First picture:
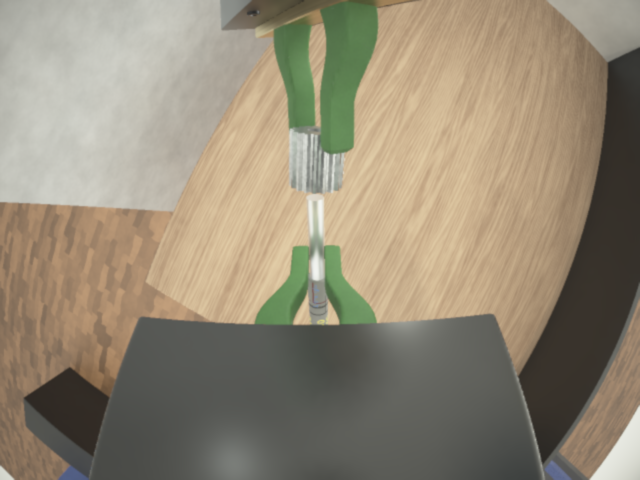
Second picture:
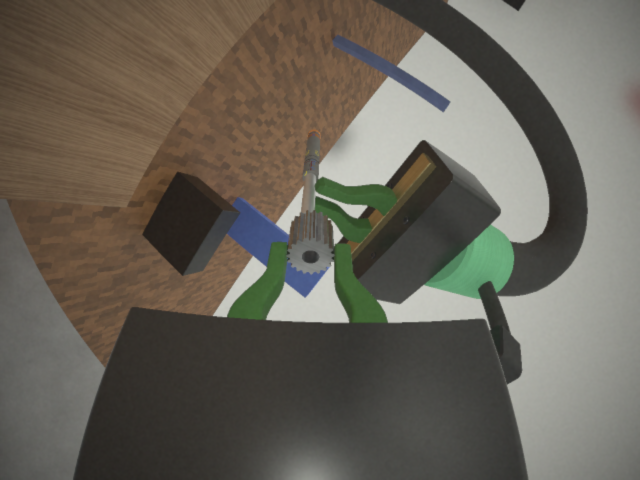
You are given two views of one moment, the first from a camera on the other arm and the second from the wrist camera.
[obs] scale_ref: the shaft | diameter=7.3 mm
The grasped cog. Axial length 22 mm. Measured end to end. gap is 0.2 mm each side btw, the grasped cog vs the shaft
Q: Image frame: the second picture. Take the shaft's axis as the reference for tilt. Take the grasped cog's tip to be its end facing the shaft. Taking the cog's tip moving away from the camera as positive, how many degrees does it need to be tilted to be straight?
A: -4°
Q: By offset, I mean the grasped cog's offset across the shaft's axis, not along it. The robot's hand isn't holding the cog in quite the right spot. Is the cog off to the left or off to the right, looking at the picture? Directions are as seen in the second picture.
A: It's off to the right.
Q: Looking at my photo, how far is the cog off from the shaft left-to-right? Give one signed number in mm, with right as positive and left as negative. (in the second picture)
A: +2.6 mm
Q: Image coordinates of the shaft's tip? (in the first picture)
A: (315, 197)
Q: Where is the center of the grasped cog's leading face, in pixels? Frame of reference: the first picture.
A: (315, 184)
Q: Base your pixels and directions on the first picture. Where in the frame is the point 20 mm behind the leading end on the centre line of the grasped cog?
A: (317, 135)
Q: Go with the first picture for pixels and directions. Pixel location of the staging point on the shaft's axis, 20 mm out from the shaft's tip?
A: (313, 151)
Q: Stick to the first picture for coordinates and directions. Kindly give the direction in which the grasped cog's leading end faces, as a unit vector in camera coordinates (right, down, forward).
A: [-0.04, 0.86, 0.51]
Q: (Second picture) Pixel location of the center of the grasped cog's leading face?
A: (311, 227)
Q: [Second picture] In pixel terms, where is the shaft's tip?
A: (307, 218)
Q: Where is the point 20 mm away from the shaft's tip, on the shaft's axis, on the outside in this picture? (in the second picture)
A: (305, 244)
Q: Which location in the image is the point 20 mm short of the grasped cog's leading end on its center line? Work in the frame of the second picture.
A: (310, 254)
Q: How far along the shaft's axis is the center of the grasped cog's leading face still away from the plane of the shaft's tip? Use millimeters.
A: 7.0 mm
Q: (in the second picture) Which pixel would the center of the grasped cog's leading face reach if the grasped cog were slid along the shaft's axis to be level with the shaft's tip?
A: (312, 219)
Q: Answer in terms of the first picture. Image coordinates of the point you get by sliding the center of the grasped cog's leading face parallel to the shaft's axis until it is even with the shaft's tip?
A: (316, 200)
